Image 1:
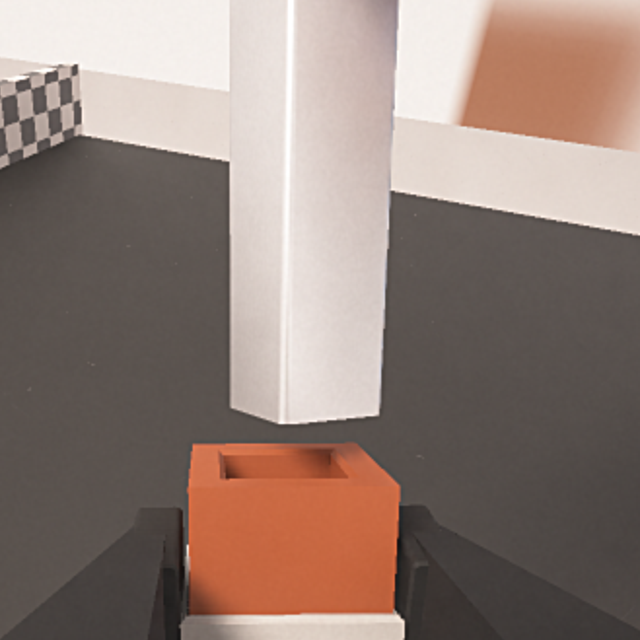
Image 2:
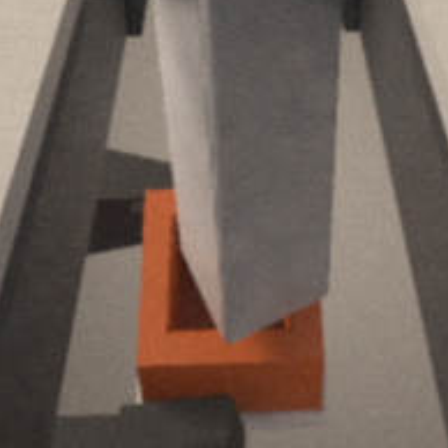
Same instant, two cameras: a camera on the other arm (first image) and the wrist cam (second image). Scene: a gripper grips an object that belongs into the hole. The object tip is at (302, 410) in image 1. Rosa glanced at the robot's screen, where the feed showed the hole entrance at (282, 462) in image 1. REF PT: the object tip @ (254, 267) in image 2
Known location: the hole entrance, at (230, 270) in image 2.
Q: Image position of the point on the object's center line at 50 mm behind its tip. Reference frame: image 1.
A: (309, 106)

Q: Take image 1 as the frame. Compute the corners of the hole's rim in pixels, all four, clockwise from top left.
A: (223, 450), (330, 449), (352, 476), (226, 477)

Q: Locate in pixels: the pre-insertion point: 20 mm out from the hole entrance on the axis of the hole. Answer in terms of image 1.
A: (284, 347)

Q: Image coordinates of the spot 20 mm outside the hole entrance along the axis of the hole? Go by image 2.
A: (228, 213)

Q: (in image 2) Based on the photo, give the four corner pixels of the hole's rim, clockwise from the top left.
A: (175, 218), (284, 216), (288, 325), (172, 329)

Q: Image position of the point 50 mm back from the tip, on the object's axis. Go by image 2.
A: (247, 103)

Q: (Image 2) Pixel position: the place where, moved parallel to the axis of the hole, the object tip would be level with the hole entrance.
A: (254, 290)

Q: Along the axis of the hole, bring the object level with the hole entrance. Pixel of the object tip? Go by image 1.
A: (301, 456)

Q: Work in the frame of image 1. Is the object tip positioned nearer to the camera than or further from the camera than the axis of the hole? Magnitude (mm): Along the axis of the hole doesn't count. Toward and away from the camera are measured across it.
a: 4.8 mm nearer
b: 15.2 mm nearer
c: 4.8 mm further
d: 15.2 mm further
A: c

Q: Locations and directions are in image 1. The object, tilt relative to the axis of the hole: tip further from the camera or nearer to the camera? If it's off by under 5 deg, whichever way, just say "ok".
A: ok

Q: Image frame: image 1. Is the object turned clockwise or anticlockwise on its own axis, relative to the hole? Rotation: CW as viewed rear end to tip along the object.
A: Anticlockwise

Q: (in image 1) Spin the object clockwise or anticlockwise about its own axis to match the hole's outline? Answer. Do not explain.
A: Clockwise
